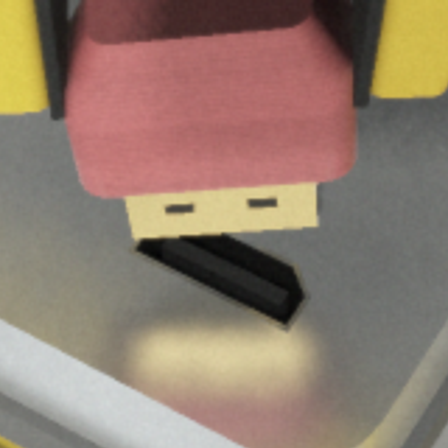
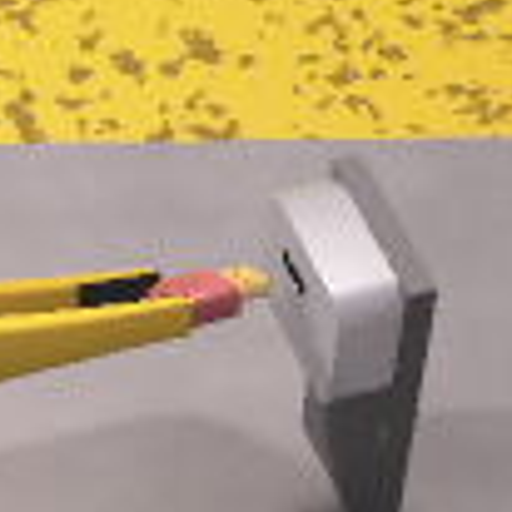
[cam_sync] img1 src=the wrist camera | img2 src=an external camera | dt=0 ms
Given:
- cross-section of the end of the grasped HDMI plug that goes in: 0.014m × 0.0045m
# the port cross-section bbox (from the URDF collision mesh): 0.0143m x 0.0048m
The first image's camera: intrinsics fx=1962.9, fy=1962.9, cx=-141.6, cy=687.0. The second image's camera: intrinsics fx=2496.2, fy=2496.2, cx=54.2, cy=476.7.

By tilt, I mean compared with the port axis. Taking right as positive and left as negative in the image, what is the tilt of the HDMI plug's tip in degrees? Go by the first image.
4°
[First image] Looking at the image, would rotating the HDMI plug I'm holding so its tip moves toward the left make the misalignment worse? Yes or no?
No
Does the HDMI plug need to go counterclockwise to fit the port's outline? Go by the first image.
No
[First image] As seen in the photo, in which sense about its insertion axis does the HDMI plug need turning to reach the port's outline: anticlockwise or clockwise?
clockwise
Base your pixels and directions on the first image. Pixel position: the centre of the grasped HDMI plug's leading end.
(224, 208)
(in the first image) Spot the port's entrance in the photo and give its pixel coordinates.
(224, 264)
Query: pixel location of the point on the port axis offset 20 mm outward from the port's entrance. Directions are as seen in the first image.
(225, 130)
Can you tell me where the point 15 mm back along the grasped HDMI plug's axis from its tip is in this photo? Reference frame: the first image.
(210, 100)
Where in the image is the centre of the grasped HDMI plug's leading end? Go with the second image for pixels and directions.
(259, 281)
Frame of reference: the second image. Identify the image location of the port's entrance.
(293, 272)
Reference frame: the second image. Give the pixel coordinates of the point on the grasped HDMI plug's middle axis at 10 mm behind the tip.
(220, 291)
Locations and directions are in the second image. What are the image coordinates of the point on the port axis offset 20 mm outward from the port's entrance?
(215, 292)
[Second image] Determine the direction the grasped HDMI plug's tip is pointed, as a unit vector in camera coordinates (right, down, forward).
[0.93, -0.27, 0.25]
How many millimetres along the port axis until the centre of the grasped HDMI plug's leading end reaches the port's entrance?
8.9 mm
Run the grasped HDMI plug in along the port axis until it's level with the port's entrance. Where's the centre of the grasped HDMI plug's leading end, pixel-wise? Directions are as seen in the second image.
(293, 272)
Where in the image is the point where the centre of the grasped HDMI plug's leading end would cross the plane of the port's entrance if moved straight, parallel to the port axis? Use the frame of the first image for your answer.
(224, 264)
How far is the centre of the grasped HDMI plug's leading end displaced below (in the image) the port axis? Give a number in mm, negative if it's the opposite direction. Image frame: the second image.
0.0
